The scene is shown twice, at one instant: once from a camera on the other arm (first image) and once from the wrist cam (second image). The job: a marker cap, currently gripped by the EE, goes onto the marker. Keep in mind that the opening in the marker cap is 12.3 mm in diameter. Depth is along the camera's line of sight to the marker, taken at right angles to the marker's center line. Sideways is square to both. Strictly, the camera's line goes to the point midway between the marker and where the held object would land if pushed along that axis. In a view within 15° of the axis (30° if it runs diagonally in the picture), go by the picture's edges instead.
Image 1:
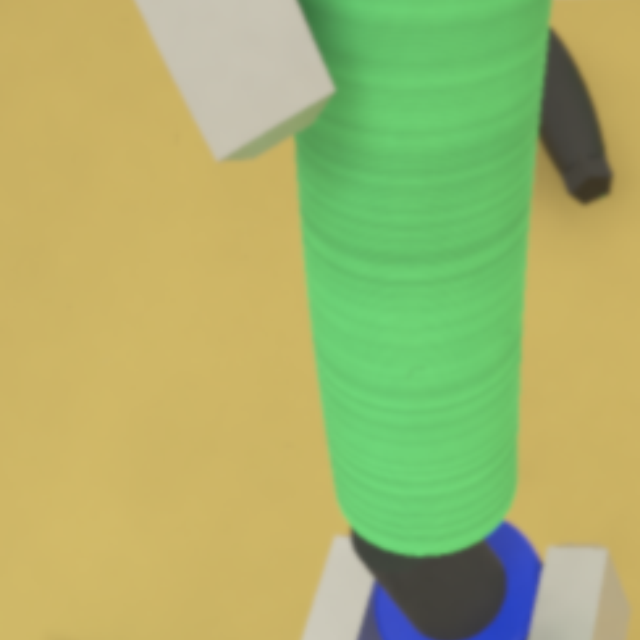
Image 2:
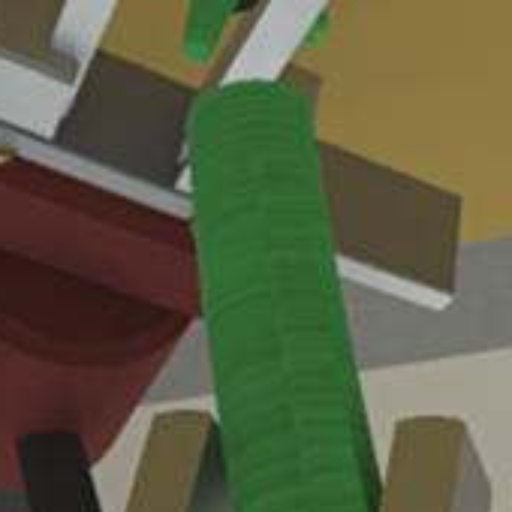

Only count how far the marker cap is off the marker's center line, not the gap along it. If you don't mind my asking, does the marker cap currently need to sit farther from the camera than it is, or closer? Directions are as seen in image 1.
farther
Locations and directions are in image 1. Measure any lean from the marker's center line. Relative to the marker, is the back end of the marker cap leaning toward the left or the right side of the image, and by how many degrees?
Toward the right side, 19.2 degrees
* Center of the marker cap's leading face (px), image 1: (425, 481)
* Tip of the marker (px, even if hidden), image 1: (357, 463)
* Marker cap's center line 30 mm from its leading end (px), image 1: (415, 143)
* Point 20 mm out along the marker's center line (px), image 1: (252, 311)
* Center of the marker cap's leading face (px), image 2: (248, 120)
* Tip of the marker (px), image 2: (196, 52)
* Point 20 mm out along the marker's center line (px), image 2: (148, 209)
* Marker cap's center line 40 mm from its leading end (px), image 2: (298, 448)
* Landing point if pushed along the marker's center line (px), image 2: (255, 96)
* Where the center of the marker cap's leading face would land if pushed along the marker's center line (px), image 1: (440, 502)
